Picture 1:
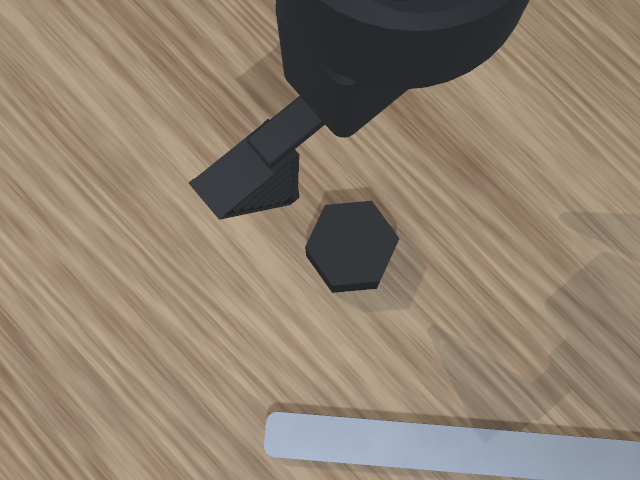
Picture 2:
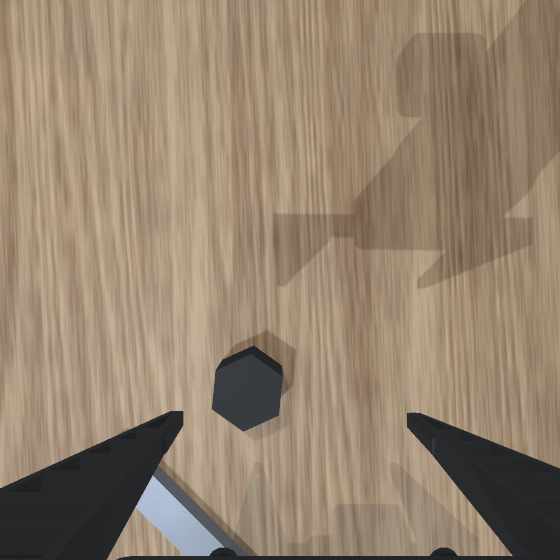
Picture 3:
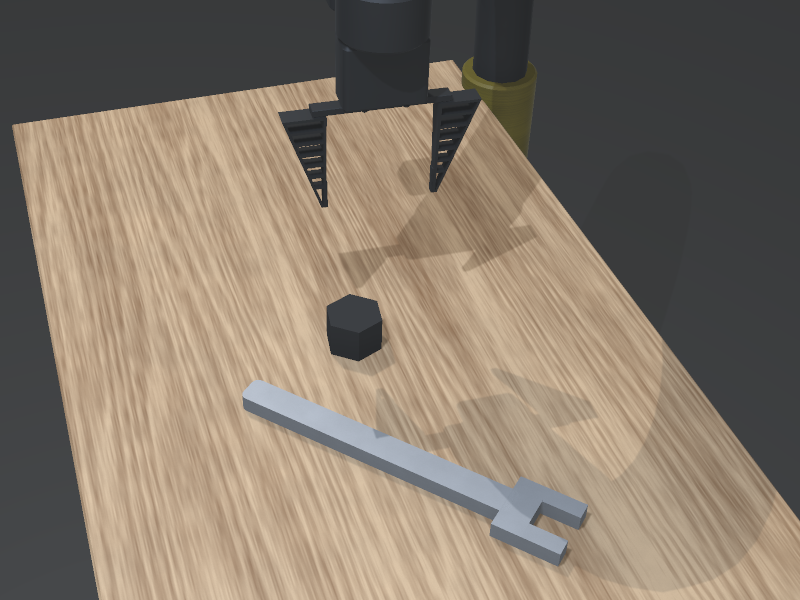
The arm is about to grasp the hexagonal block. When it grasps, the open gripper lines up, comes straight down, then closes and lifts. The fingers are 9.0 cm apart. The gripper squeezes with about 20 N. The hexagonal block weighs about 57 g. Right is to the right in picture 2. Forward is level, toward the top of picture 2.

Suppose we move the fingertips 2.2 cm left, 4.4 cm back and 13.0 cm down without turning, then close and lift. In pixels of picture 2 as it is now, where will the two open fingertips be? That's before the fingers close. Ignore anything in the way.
[194, 413] and [316, 414]

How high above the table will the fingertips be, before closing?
1.1 cm

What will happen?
It slips out as the fingers close.

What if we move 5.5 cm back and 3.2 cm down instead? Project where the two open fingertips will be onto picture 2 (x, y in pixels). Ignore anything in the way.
[199, 507] and [383, 507]
